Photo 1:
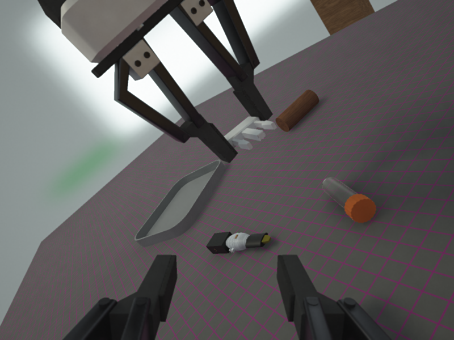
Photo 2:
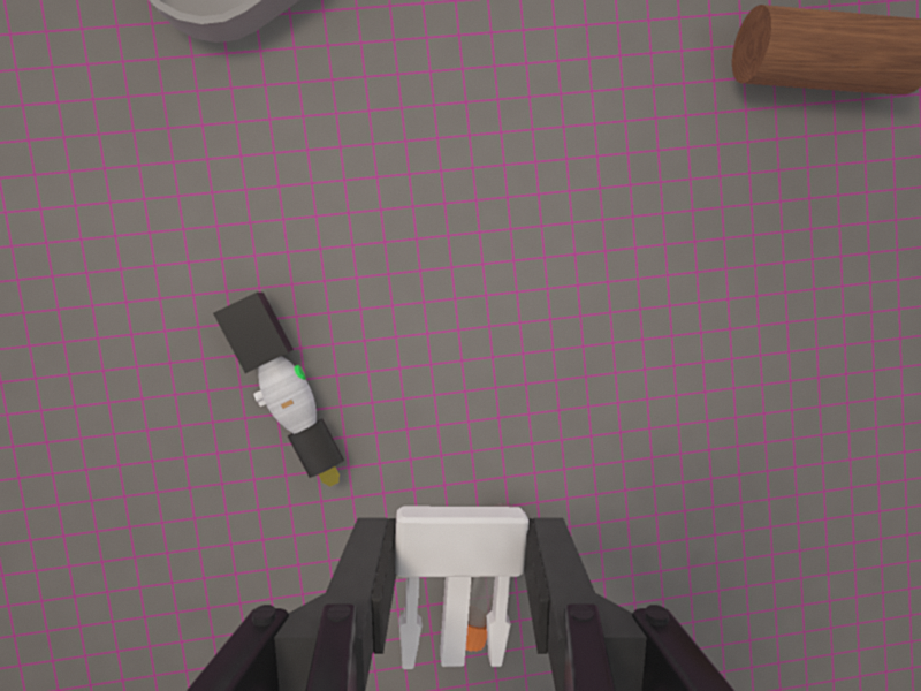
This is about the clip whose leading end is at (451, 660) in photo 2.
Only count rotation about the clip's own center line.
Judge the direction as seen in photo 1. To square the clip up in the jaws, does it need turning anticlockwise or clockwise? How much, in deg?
Anticlockwise, 7.4°

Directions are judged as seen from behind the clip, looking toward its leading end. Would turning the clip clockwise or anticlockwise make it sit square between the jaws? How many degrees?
Clockwise, 7.4°

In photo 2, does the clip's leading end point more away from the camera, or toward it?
Away

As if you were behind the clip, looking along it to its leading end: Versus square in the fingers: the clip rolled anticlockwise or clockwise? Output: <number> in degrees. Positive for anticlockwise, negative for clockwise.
7.4
